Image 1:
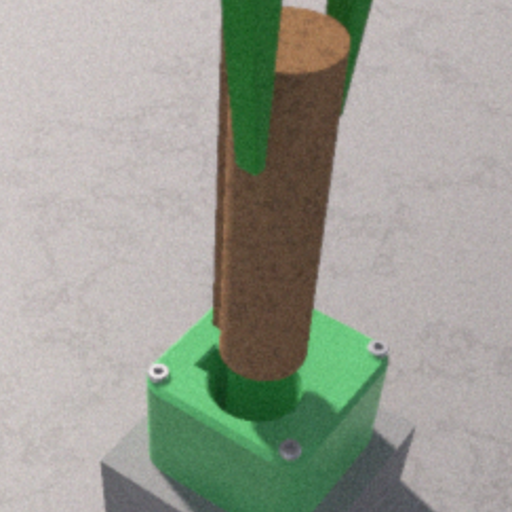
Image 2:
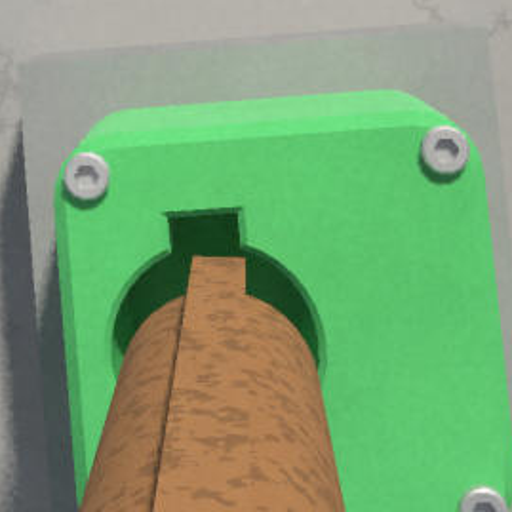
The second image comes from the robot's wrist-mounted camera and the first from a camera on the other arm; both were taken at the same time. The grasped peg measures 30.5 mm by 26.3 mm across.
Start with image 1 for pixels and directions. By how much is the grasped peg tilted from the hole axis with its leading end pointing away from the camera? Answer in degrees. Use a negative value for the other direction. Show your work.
If it were straight, the grasped peg would be seen about 44° from end-on
It's seen about 43° from end-on
Its rear end leans 44 - 43 = 1° towards the camera, so its leading end points away from the camera
Final answer: 1
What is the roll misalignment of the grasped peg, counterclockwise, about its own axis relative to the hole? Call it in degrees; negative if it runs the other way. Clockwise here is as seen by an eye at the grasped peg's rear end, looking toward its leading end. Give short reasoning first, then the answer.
Across its leading end, its midline runs from (224, 322) to (303, 373)
Matched to the hole, that would run from (221, 324) to (306, 370)
So it's rolled about 5° clockwise
Final answer: -5
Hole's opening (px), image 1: (255, 383)
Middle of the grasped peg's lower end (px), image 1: (263, 347)
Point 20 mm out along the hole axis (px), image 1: (260, 337)
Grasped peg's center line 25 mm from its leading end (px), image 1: (268, 285)
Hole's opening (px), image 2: (214, 353)
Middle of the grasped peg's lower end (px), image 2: (218, 392)
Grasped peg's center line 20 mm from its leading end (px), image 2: (216, 440)
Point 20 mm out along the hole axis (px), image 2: (213, 392)
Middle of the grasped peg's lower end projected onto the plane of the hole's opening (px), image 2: (219, 361)
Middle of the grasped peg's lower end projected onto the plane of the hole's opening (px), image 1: (259, 383)
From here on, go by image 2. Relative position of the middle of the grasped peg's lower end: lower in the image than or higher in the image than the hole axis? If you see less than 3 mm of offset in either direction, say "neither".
neither
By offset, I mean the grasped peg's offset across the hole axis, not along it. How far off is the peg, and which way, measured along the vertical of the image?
1.1 mm toward the bottom
